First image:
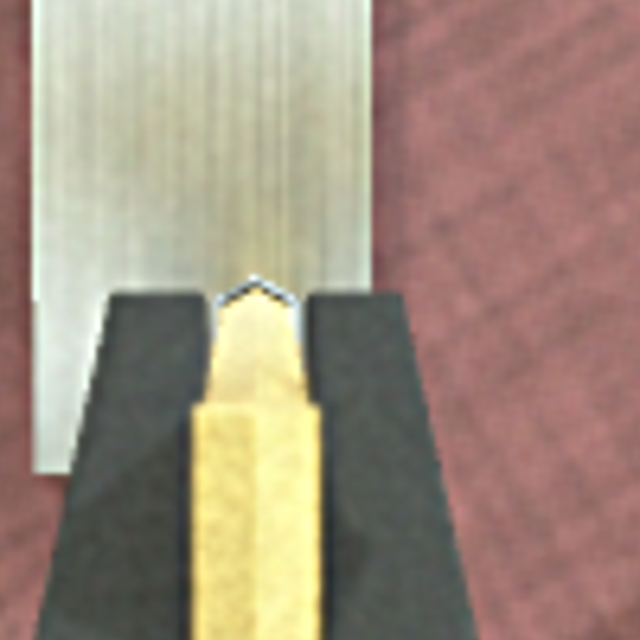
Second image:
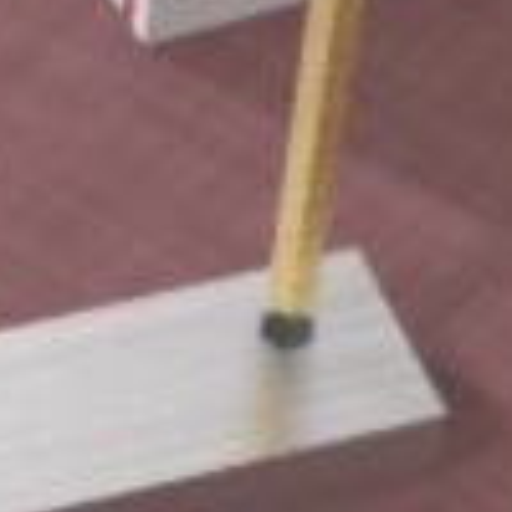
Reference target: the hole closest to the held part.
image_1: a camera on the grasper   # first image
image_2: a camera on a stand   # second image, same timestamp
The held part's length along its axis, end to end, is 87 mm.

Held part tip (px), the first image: [255, 327]
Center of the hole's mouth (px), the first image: [255, 324]
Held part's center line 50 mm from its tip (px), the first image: [255, 394]
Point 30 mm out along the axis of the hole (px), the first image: [255, 357]
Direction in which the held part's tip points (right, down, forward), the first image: [0.00, -0.04, 1.00]
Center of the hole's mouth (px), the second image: [287, 326]
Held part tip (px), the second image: [291, 298]
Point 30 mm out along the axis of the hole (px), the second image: [322, 98]
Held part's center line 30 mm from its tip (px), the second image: [326, 67]
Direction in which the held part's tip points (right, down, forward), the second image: [0.02, 0.56, 0.83]
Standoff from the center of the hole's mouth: 4 mm
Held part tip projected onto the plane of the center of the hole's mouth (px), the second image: [287, 326]
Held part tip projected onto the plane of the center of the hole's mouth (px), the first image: [256, 324]

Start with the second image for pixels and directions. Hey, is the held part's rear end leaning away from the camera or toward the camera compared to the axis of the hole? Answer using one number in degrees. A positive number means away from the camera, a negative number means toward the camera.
0.1

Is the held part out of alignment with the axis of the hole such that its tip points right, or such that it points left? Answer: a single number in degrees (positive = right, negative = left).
0.0

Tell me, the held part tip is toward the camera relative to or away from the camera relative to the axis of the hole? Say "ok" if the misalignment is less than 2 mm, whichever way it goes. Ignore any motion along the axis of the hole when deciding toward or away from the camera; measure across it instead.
ok
